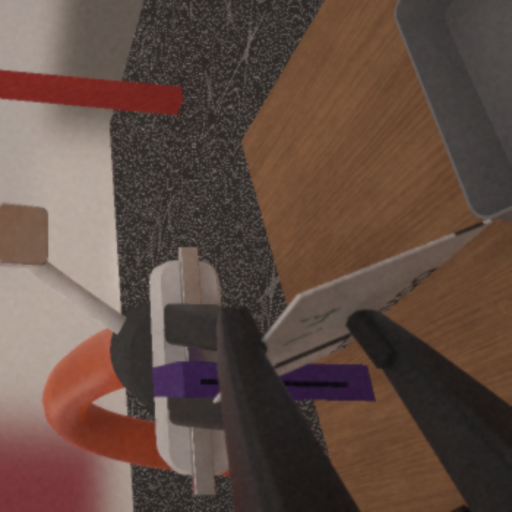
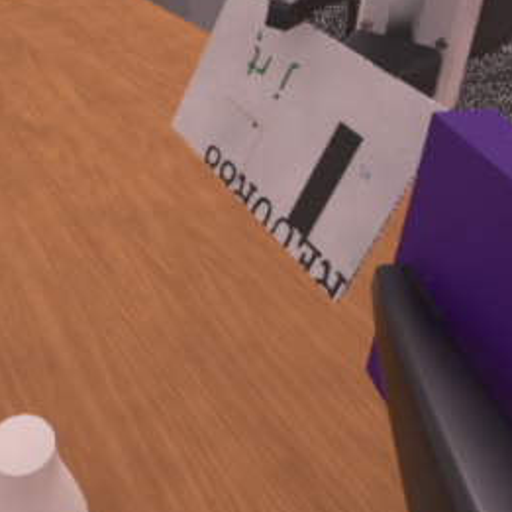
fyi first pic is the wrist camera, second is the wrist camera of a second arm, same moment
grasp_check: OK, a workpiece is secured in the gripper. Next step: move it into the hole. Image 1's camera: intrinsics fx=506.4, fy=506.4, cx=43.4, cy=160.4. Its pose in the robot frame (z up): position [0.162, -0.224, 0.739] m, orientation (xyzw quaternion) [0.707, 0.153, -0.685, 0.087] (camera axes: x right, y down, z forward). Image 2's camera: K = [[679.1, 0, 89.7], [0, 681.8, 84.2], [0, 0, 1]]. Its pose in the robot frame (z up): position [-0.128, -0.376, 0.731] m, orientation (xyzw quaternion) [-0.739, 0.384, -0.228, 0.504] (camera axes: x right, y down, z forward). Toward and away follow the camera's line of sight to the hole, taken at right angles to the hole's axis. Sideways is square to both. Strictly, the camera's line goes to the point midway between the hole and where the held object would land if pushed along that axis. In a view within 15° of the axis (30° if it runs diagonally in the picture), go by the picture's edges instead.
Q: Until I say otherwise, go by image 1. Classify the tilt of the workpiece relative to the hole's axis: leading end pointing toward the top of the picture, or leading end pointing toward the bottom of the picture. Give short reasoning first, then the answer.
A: Leading end at (279, 374)
50 mm back along its center line: (335, 318)
If it were straight, that would be at (358, 367)
The difference has a component of 51.5 px toward the top of the picture
At about 3.99 px/mm, that's 51.5 / 3.99 = 12.9 mm
Its tail end leans asin(12.9 / 50) = 15° that way, so its leading end points toward the bottom of the picture
=> down
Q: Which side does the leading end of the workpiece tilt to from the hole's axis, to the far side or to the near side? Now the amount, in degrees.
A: far side, 2 degrees
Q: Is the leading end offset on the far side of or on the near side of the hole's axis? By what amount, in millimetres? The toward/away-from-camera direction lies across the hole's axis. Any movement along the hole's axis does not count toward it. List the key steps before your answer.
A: Image 1: leading end at (279, 374), hole at (274, 383)
Image 2: leading end at (391, 213), hole at (424, 245)
Let g be the gap along the axis, d the offset away from image 1's camera, and s the offset downward in image 1
s ≈ -2.8 mm
In image 1 it looks 2.5 mm out along the axis: 0.39 g + 0.92 d + 0.02 s = 2.5
In image 2 it looks 9.3 mm out along the axis: 0.78 g - 0.43 d - 0.45 s = 9.3
Solving: g = 9.6 mm, d = -1.3 mm
=> near side, 1.3 mm
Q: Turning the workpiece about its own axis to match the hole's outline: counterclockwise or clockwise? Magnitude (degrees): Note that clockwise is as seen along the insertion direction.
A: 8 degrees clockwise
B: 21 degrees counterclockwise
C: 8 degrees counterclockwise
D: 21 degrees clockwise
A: D
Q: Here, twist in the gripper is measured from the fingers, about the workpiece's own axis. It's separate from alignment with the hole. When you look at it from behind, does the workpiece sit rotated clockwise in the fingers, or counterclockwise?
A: counterclockwise
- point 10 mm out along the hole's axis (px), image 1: (285, 382)
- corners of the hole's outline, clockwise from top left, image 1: (201, 378), (346, 381), (347, 387), (201, 384)
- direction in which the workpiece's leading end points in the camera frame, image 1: [0.04, 0.64, 0.77]
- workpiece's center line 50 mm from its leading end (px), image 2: (265, 108)
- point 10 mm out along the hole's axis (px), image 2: (400, 217)
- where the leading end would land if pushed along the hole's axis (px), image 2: (414, 240)
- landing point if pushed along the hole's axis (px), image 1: (268, 375)
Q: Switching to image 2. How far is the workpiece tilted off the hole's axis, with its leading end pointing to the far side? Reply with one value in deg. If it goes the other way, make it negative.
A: +12
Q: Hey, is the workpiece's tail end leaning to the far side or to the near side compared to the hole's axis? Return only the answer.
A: near side
